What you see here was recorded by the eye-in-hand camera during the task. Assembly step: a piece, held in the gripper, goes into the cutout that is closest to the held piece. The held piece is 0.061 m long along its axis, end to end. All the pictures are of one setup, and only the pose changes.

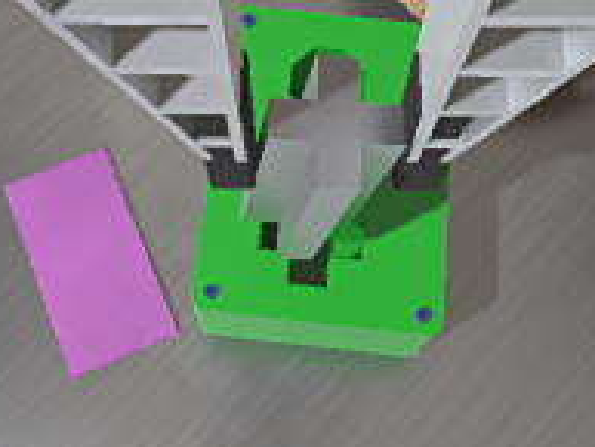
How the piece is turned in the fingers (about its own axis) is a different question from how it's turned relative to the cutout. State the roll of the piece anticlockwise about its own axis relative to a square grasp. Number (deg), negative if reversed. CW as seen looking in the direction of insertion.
-0.2
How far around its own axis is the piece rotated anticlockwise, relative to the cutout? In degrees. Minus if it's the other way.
5.5
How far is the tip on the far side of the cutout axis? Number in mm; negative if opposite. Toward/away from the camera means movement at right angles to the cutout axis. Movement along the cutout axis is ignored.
-3
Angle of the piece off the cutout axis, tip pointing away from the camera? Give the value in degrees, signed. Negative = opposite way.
1.7

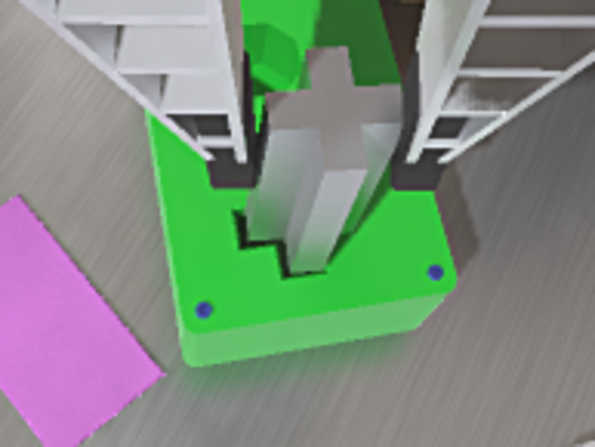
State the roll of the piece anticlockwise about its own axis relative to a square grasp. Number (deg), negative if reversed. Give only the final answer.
7.8
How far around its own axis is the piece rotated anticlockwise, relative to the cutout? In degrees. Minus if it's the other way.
-4.2
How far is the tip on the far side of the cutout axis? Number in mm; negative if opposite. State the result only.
-2
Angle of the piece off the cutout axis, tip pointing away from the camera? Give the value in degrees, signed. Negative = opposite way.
0.0
